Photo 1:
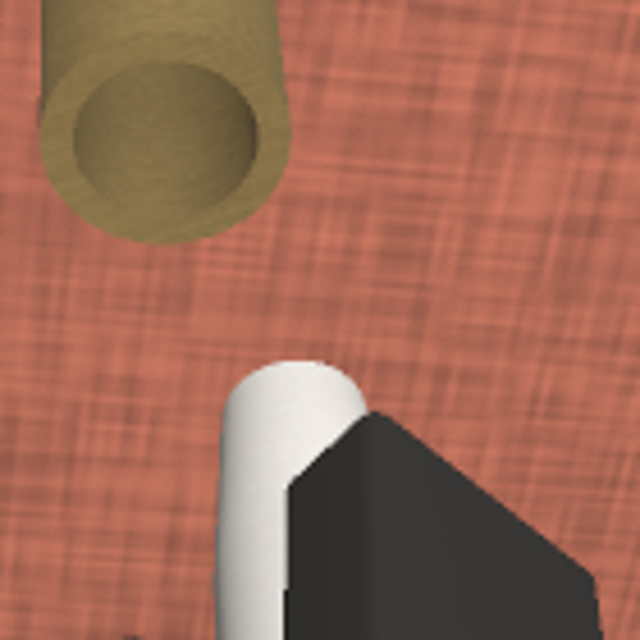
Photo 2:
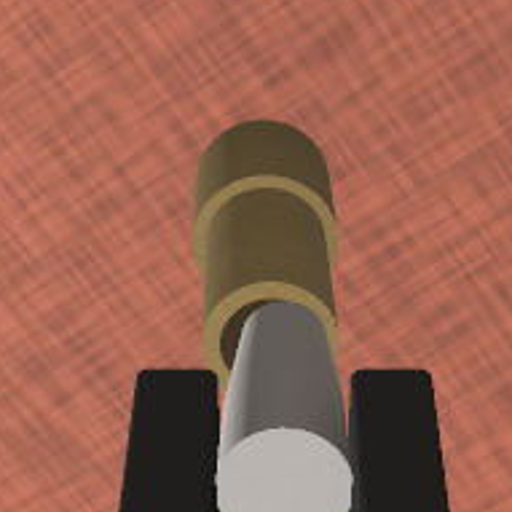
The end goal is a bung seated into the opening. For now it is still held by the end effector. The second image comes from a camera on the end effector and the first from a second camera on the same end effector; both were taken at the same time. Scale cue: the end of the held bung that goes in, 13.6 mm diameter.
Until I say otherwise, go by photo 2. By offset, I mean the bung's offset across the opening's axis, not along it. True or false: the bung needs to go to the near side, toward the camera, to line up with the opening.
False

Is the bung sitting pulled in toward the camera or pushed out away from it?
Pulled in toward the camera, 12.0 mm.

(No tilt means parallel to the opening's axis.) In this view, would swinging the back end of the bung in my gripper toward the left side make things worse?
Yes

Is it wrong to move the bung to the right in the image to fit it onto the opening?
Yes
